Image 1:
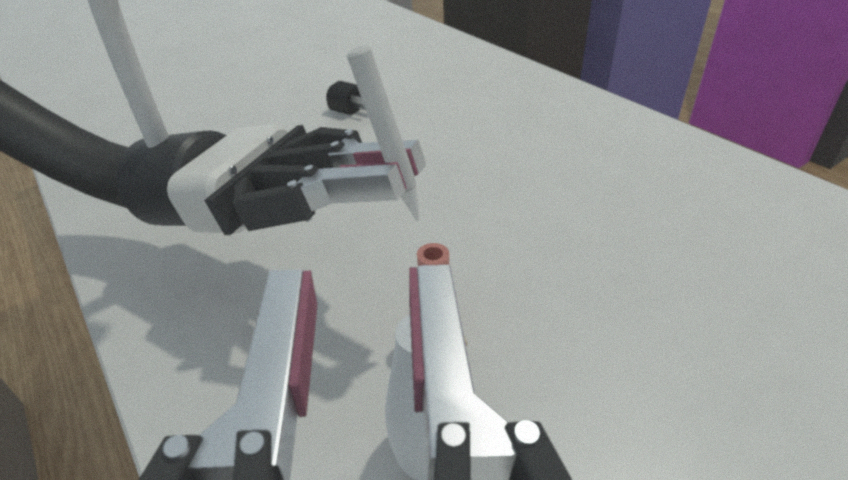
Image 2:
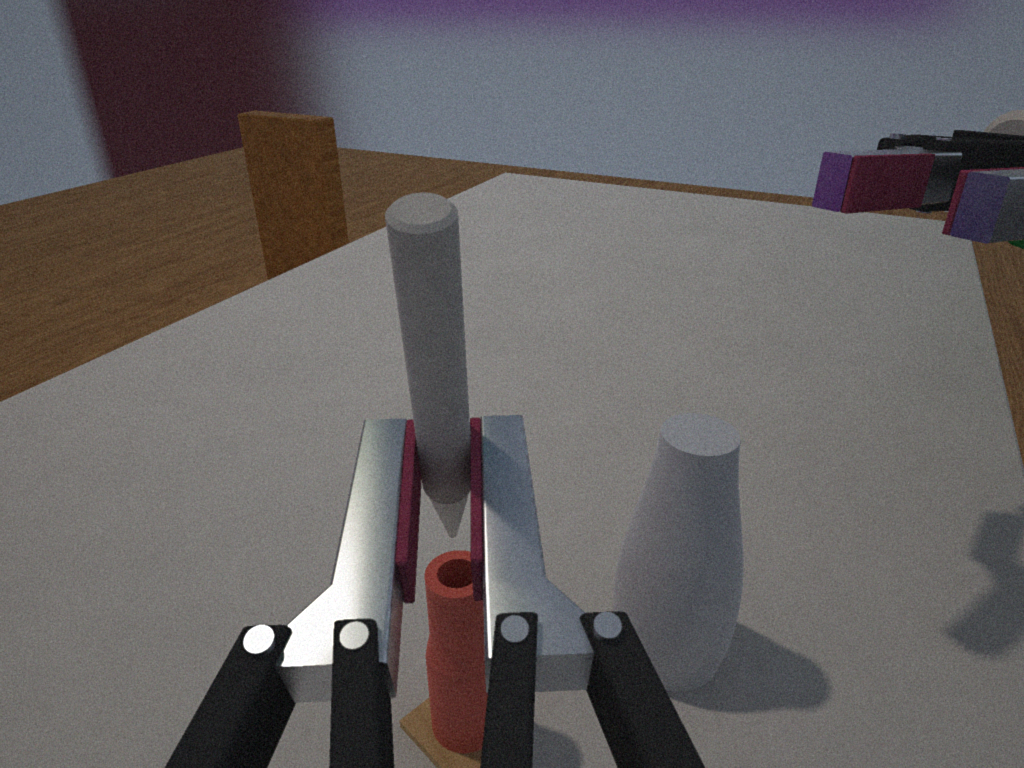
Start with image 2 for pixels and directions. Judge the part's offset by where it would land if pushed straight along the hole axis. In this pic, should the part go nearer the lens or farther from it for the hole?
Farther

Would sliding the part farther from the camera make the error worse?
No

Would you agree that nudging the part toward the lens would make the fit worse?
Yes

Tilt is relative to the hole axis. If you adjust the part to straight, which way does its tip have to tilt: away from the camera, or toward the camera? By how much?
Toward the camera, 16 degrees

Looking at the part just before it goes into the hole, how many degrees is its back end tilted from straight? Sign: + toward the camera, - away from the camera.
+16°
